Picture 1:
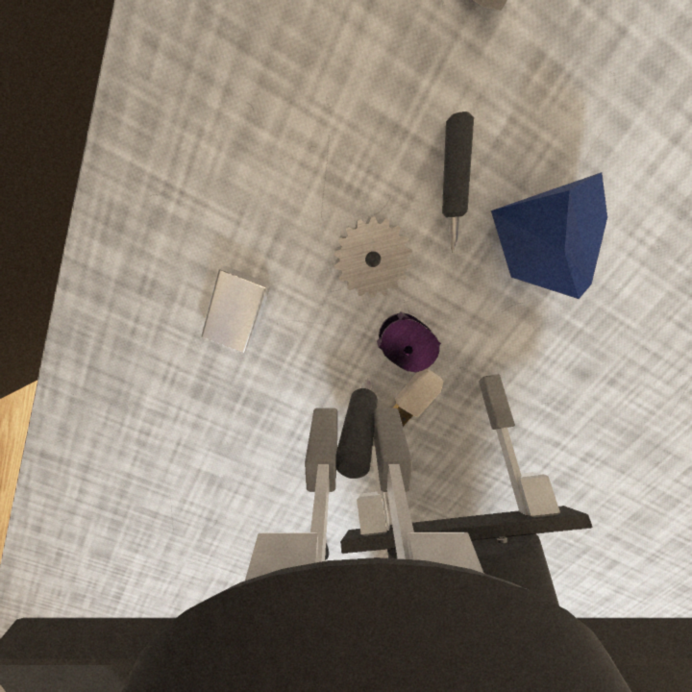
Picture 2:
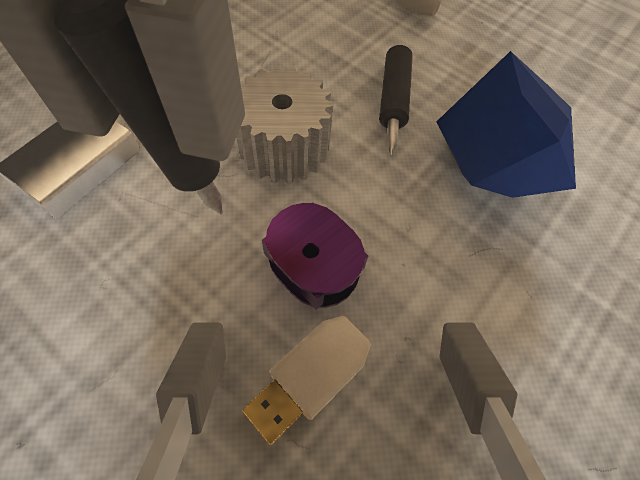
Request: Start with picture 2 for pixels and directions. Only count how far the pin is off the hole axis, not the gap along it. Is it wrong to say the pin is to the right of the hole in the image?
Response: Yes

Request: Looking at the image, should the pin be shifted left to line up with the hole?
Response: No

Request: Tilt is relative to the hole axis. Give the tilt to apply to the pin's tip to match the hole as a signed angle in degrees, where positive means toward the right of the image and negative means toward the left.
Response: -9°

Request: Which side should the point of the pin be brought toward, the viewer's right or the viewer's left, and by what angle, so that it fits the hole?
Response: The viewer's left, 9°
